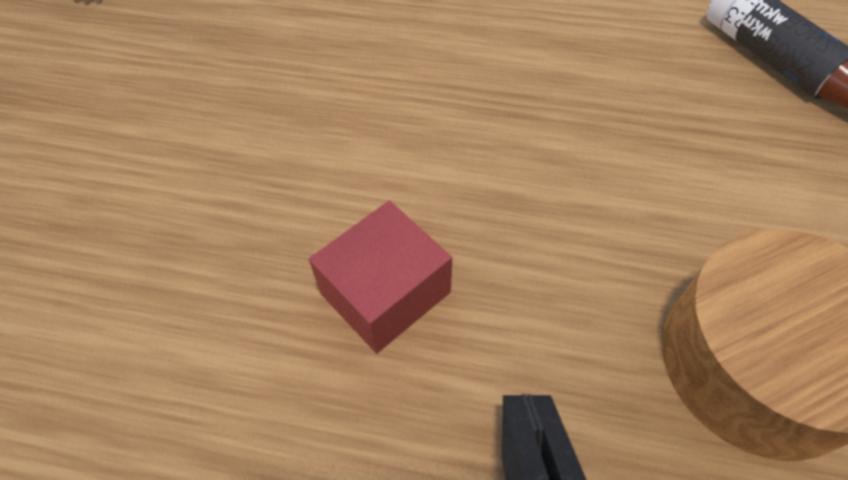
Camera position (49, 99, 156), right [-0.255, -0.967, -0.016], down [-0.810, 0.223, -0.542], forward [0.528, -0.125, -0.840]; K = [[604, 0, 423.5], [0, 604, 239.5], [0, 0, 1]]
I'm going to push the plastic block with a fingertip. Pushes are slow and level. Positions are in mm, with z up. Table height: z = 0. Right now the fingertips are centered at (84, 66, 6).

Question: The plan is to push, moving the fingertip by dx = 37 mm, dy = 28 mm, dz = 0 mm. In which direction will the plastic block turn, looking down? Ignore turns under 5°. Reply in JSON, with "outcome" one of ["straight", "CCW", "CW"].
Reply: {"outcome": "CW"}

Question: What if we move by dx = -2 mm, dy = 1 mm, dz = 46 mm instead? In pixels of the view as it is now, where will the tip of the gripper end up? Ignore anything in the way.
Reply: (556, 364)
